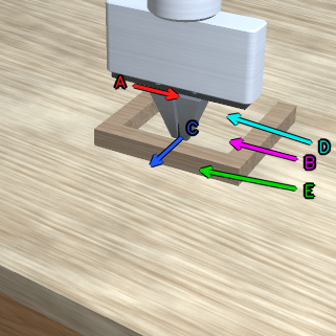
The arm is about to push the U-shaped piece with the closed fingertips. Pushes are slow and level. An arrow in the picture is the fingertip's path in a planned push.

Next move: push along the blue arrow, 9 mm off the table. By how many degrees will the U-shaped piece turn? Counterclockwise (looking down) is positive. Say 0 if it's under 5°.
0
